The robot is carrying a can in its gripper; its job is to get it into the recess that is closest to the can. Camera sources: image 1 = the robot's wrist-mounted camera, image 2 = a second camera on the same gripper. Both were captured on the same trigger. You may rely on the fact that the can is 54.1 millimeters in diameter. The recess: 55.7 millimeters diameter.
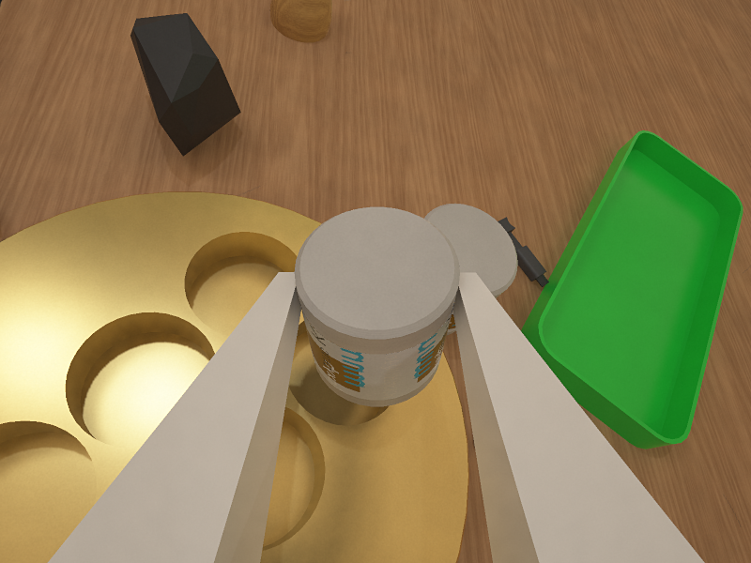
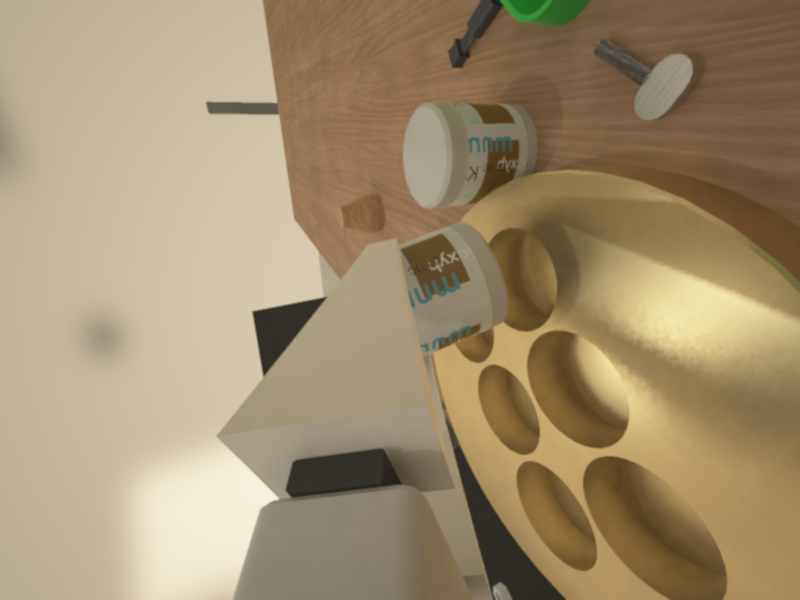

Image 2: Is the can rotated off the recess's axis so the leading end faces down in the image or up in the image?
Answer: up
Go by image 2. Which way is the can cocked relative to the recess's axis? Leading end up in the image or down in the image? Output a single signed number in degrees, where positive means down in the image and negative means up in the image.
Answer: -9.8
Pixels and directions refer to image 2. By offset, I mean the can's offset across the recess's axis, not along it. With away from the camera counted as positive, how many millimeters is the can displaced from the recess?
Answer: -3.5 mm
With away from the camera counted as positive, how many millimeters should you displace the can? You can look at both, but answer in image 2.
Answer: 3.5 mm
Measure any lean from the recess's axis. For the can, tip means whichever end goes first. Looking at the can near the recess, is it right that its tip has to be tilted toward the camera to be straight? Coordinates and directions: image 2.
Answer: No
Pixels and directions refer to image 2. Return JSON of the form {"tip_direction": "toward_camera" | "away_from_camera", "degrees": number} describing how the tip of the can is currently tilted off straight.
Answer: {"tip_direction": "toward_camera", "degrees": 15.8}
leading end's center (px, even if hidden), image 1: [377, 347]
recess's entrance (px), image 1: [345, 363]
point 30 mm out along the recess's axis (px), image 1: [362, 341]
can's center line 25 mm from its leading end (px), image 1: [377, 316]
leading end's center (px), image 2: [480, 272]
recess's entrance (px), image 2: [514, 280]
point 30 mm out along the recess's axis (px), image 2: [467, 291]
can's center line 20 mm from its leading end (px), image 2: [443, 287]
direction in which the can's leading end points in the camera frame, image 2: [0.92, -0.37, 0.10]
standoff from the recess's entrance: 22.8 mm
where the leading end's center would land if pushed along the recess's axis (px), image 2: [516, 265]
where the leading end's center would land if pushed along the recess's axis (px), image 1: [362, 362]
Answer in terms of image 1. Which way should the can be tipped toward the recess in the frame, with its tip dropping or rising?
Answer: rising
